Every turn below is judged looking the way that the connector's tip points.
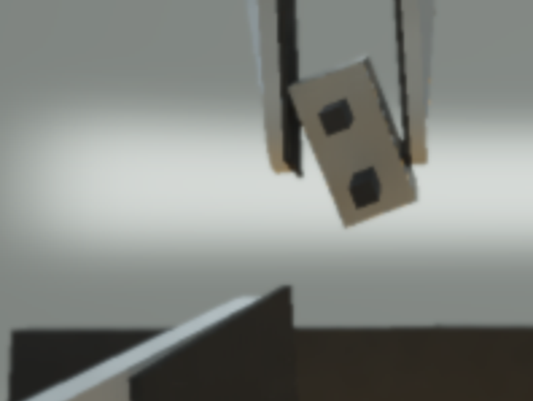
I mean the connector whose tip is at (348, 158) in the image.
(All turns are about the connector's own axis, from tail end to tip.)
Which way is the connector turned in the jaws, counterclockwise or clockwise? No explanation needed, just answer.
clockwise
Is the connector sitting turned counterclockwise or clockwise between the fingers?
clockwise
